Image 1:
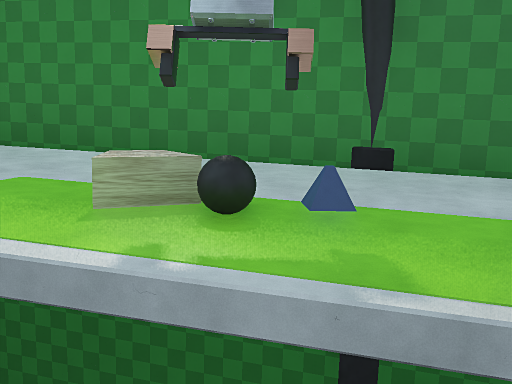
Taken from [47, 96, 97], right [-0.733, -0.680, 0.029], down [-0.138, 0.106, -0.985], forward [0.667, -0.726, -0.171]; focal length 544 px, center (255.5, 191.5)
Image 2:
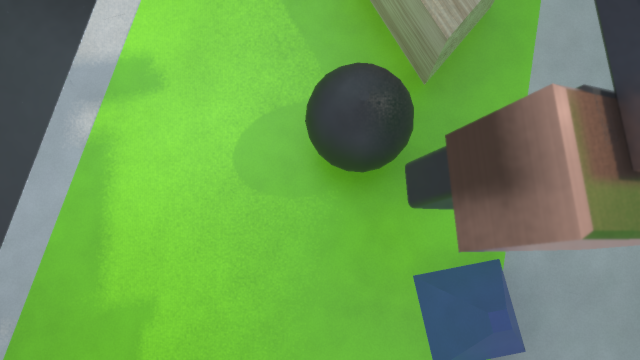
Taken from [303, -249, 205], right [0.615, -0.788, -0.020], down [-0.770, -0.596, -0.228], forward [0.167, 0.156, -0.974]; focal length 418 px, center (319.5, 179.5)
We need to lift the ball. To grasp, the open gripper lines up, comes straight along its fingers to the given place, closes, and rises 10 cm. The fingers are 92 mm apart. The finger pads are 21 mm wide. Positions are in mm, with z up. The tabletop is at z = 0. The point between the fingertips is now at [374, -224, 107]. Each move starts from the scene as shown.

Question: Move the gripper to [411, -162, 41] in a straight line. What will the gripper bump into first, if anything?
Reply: The ball

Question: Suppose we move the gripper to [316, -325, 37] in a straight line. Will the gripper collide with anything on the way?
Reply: No
